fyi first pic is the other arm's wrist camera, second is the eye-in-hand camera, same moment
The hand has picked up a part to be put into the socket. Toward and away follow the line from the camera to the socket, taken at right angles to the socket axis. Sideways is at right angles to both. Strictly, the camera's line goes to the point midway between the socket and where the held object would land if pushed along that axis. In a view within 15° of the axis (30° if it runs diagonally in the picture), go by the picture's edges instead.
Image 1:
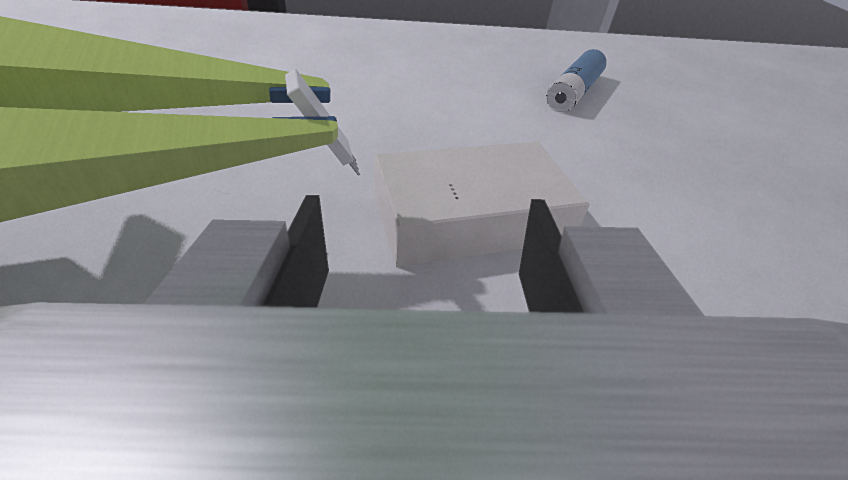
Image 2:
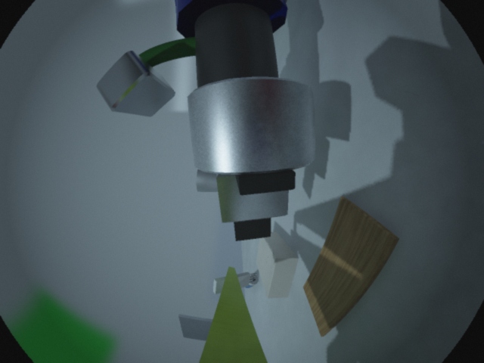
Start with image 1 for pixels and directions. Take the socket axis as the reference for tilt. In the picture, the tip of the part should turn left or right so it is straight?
left
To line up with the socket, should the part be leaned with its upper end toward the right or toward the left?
Its upper end should be leaned toward the right.
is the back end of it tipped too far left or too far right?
left
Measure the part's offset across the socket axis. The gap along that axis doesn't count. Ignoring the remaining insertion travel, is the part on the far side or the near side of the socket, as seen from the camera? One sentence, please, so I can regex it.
It is on the near side.
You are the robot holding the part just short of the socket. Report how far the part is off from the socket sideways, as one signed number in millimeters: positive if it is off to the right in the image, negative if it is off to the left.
-34 mm
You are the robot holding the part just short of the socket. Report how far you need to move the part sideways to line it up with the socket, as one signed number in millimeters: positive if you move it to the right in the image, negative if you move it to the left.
+34 mm
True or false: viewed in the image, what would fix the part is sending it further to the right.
True
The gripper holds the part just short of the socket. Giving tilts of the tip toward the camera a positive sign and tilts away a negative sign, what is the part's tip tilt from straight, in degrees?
-10°
